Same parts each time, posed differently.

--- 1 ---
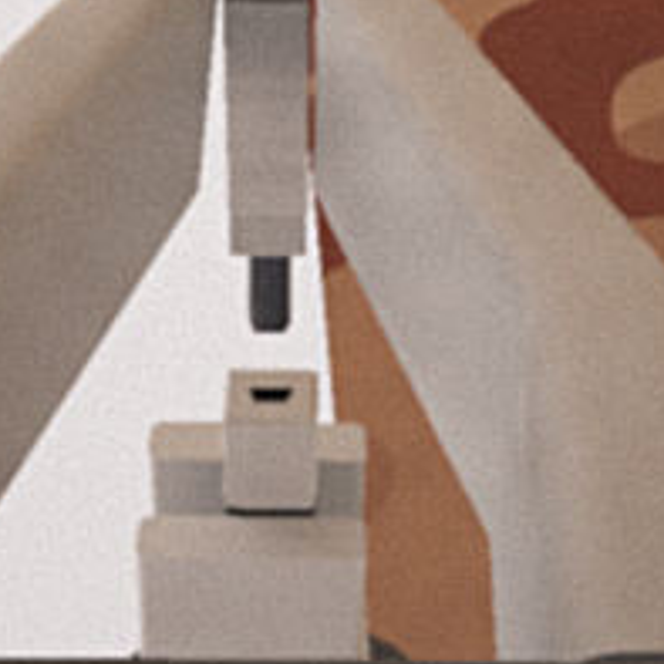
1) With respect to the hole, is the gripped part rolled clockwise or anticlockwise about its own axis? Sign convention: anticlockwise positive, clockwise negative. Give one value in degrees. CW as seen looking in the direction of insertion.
0

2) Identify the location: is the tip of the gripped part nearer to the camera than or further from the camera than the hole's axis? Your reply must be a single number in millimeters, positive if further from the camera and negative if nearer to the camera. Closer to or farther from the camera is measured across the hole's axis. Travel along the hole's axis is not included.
0

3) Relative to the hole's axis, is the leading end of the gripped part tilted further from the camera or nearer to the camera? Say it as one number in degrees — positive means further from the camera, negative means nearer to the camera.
0

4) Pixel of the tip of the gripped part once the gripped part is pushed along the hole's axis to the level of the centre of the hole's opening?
(270, 394)

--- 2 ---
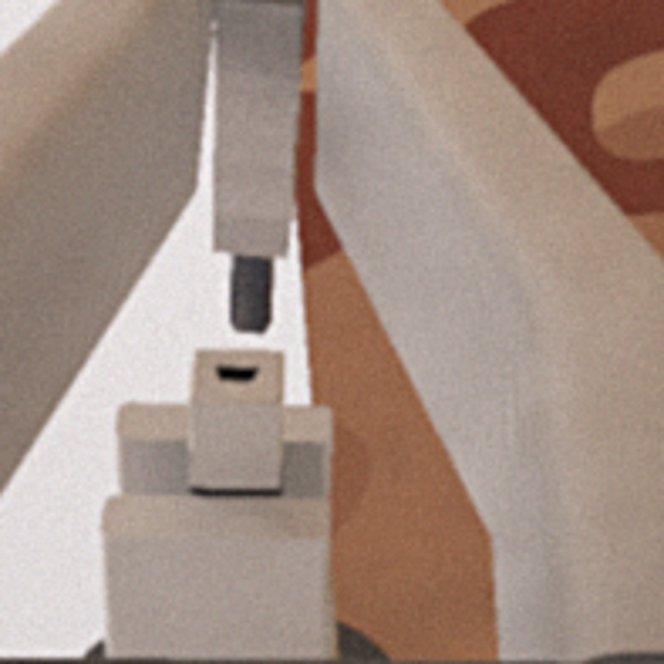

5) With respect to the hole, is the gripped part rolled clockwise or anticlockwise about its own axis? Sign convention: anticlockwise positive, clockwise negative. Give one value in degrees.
-4

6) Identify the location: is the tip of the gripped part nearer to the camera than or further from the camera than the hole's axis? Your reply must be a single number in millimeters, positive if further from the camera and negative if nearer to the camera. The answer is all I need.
-2

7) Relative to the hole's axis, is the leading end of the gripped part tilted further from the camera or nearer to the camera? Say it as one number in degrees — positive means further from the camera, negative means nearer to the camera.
0

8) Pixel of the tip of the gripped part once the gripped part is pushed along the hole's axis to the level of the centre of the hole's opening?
(249, 386)

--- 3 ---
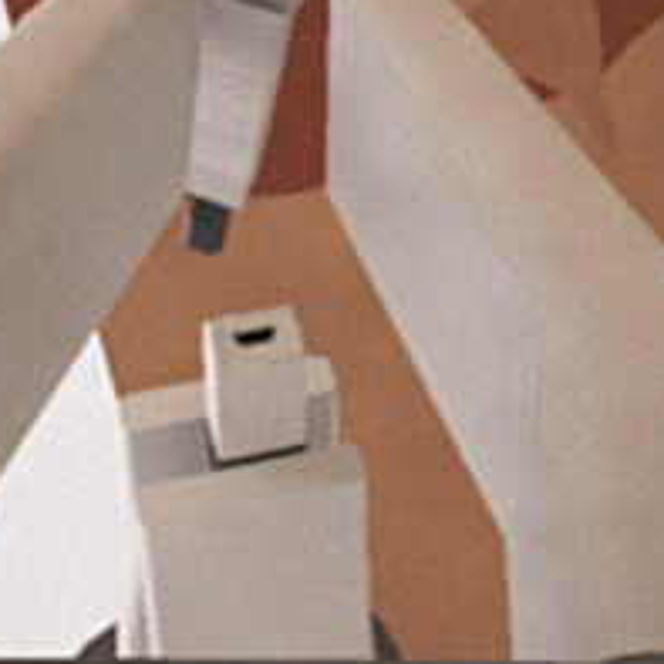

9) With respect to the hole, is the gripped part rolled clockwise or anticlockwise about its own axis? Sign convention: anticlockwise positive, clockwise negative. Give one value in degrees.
-31

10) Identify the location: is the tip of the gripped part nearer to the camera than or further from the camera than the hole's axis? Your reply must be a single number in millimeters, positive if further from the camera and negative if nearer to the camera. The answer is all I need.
7

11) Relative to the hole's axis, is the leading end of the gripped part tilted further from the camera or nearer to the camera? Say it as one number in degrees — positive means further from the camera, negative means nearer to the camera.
12

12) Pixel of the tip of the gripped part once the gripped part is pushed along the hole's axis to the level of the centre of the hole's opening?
(203, 285)

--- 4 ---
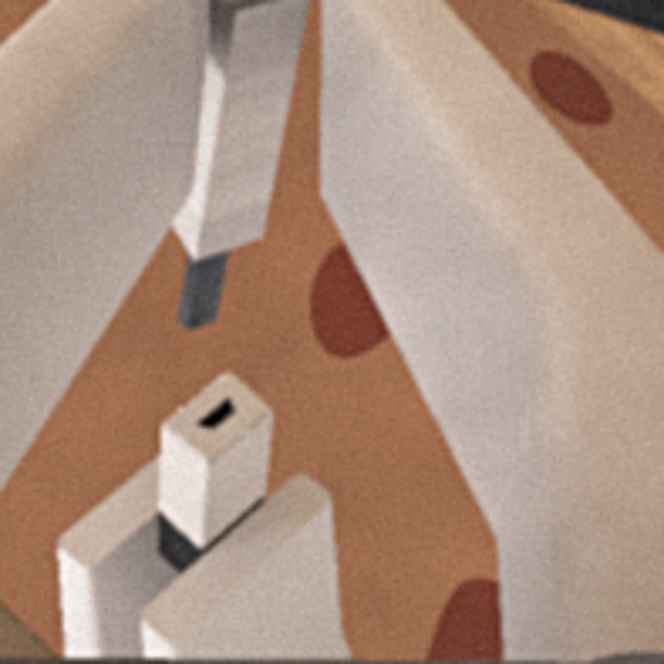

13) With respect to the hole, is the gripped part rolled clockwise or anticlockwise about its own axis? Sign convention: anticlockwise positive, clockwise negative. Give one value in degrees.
-17

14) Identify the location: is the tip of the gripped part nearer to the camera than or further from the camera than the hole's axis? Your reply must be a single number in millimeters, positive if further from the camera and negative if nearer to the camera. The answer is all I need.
3

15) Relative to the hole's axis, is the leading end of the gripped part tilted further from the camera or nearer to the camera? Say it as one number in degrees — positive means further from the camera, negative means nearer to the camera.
0

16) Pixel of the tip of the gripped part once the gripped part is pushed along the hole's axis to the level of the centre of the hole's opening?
(195, 392)

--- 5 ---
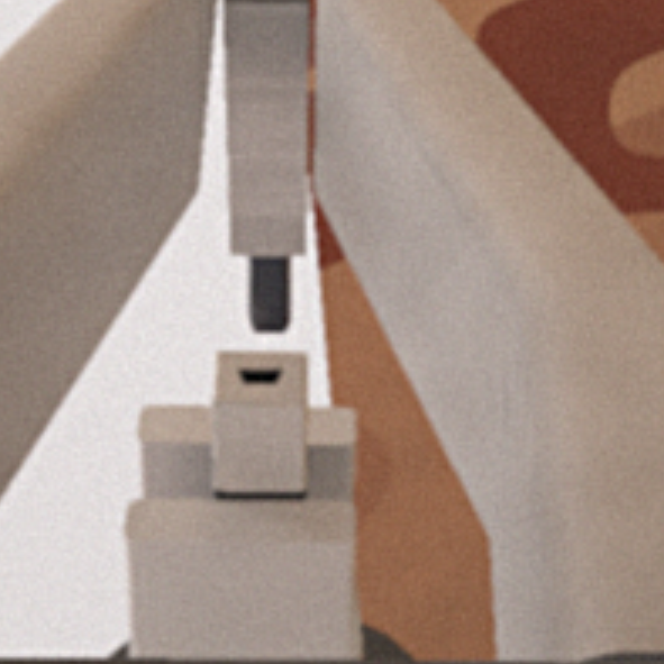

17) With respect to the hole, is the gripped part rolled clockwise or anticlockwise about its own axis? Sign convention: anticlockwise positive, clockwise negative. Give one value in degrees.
0

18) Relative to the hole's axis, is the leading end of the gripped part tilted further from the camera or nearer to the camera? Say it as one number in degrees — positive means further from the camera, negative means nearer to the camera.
0

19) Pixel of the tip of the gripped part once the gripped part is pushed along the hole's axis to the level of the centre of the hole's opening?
(270, 375)

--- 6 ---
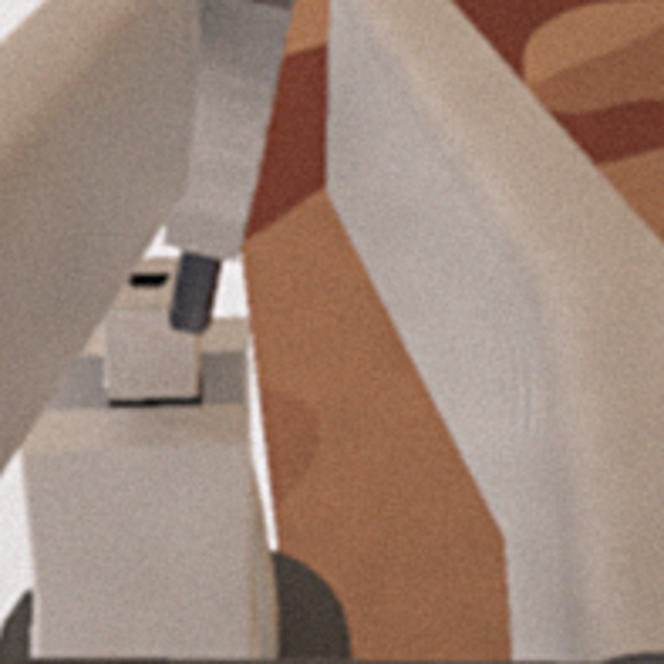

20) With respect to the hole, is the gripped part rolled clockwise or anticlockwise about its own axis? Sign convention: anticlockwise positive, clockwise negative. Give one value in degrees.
-12

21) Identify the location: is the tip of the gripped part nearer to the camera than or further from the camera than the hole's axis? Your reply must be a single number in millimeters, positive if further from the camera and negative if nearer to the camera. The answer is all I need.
-8

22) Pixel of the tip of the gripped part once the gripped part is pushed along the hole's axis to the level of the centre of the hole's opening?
(188, 338)

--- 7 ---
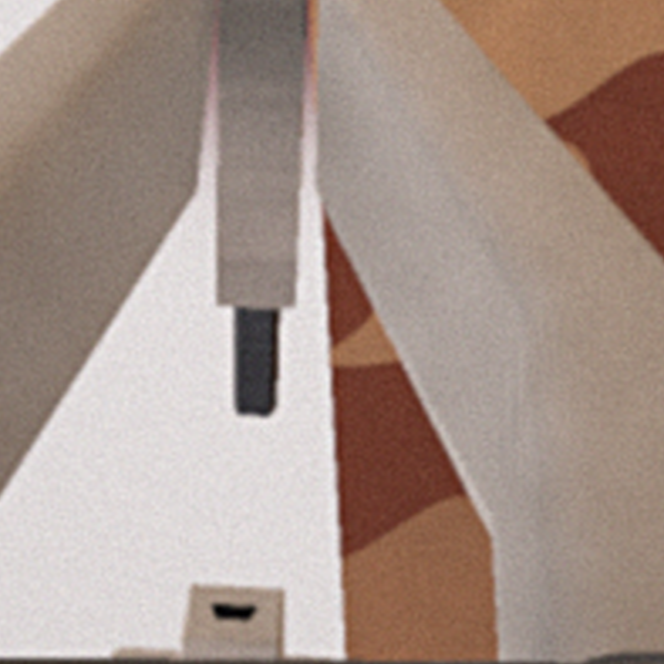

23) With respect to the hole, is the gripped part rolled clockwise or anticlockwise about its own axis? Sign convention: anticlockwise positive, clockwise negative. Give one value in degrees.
2

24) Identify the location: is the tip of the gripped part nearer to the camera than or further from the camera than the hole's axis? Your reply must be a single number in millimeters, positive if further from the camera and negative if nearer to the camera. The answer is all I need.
4

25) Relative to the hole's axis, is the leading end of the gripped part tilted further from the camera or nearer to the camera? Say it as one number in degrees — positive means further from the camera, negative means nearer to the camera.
-4

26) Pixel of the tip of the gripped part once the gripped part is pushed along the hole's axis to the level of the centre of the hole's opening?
(253, 580)

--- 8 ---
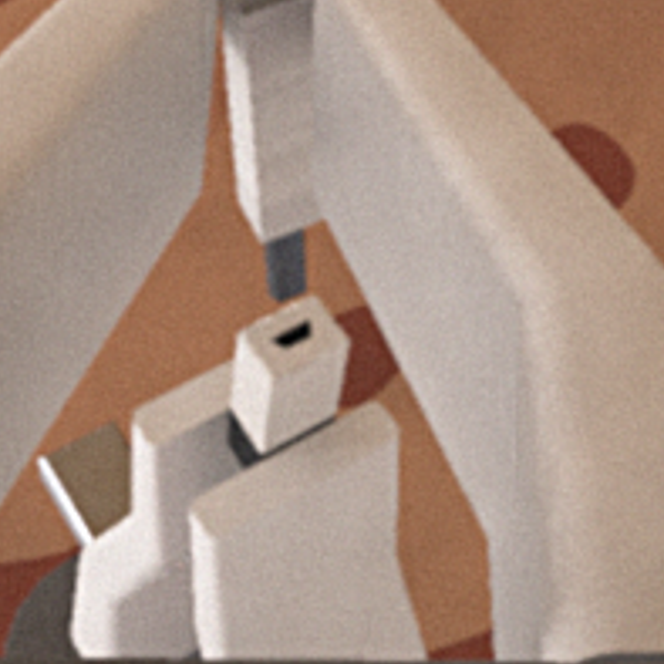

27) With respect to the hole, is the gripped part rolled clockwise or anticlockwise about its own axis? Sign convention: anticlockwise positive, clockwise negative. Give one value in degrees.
-8

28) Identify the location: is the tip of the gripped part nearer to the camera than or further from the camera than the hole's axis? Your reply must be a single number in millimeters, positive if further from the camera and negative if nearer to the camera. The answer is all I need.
1

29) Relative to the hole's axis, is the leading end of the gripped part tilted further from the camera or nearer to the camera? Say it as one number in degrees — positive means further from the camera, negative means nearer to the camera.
-1

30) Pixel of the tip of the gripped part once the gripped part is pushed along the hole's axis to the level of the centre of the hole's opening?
(285, 325)
